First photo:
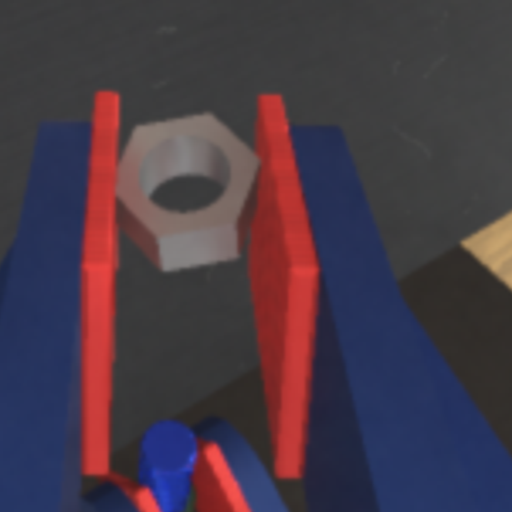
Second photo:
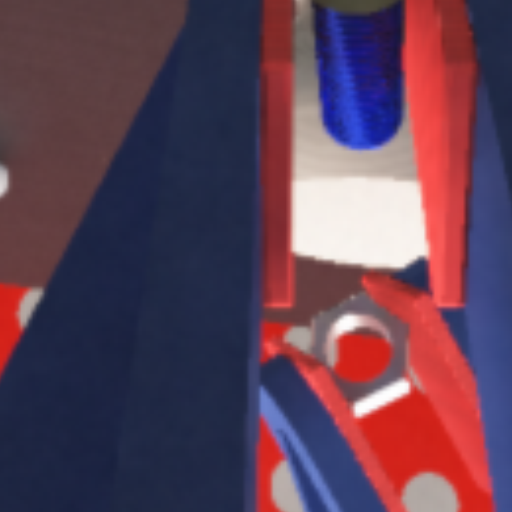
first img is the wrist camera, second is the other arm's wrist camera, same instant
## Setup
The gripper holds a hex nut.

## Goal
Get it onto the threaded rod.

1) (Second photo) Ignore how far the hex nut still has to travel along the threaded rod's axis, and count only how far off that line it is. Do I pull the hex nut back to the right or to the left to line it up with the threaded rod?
right

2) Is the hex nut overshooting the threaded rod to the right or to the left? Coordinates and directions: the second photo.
left

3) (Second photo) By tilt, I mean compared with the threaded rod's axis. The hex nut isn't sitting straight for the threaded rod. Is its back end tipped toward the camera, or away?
Away

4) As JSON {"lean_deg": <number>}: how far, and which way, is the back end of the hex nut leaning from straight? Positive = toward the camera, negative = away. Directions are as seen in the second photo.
{"lean_deg": -8}

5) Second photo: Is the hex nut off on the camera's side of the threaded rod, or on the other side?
the other side

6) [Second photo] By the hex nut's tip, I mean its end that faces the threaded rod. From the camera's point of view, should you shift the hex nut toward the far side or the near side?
The near side
